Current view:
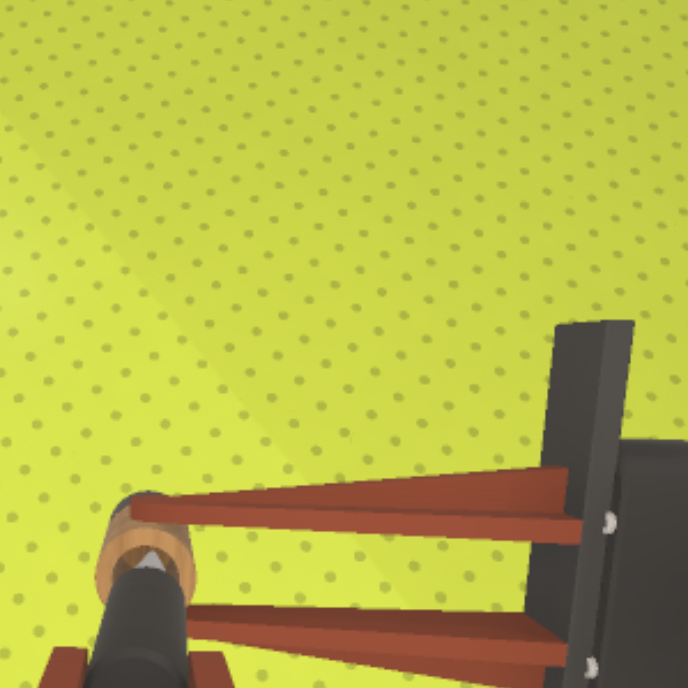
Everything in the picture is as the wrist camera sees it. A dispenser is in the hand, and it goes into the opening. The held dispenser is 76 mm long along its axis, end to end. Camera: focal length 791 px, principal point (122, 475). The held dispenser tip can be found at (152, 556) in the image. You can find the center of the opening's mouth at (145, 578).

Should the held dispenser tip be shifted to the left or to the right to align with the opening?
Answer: left
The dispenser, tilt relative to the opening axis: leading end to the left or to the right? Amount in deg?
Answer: right, 1°
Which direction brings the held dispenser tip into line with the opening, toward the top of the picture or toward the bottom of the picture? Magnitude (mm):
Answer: down, 7 mm
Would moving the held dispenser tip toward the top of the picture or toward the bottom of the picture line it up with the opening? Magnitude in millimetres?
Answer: down, 7 mm
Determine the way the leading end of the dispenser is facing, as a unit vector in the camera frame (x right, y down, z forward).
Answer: [0.07, -0.15, 0.99]
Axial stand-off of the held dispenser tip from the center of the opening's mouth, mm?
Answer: 5 mm
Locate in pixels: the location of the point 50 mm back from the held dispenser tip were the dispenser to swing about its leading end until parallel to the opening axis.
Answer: (150, 634)
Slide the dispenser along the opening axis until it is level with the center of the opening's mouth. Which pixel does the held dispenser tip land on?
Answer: (152, 550)
